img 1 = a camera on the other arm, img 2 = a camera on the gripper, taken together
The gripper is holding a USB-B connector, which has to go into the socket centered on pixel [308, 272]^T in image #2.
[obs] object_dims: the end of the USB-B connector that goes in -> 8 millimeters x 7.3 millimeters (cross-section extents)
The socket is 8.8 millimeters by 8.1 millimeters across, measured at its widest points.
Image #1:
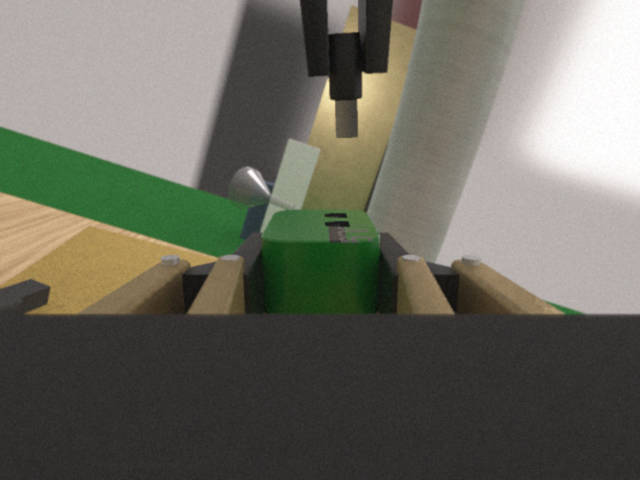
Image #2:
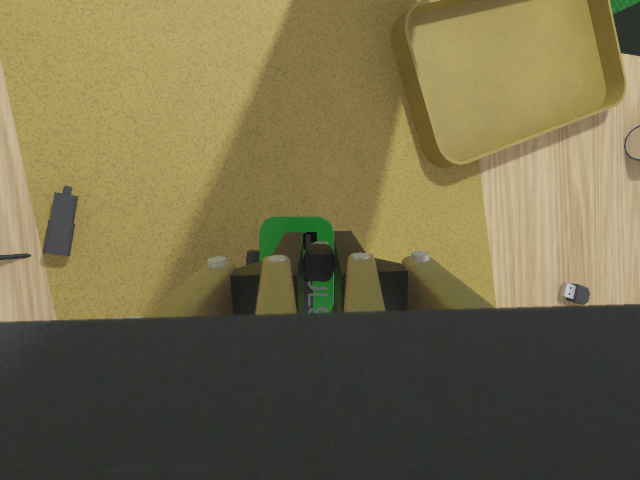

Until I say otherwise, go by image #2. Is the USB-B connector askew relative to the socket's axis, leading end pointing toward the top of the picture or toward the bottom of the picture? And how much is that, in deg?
7° up

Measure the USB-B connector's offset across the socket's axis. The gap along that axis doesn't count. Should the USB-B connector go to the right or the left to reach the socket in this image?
The left

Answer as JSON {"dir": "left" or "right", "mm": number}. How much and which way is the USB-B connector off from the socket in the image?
{"dir": "right", "mm": 3.4}

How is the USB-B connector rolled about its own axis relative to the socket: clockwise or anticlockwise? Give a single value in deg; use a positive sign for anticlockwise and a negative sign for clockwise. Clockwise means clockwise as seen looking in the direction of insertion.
-2

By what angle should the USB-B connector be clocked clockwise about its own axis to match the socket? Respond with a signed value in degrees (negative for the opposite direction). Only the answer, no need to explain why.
-2

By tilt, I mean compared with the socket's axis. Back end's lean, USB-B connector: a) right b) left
b

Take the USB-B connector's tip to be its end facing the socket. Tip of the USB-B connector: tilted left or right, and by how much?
Right by 3°

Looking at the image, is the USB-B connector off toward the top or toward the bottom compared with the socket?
It's off toward the top of the image.

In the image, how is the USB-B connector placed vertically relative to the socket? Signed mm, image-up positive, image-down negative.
+12.0 mm

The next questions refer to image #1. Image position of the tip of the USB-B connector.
(346, 136)

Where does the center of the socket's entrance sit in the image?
(337, 224)

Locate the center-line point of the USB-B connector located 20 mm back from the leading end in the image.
(345, 72)

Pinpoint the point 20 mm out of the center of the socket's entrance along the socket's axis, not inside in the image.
(337, 162)

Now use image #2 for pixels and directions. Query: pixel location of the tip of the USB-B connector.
(318, 250)

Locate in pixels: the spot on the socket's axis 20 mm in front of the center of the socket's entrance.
(309, 277)

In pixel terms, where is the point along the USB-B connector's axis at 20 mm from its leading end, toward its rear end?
(318, 261)

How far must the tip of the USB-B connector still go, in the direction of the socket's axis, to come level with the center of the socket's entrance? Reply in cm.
2.77 cm

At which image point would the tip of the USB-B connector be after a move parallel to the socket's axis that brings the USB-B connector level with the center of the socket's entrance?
(315, 247)

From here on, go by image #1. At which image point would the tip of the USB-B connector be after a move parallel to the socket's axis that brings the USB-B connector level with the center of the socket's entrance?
(345, 216)

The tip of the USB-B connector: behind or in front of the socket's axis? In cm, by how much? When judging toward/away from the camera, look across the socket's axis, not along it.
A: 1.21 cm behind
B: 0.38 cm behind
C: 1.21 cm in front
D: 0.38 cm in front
A

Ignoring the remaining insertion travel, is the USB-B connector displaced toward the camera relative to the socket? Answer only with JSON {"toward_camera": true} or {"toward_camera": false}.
{"toward_camera": false}
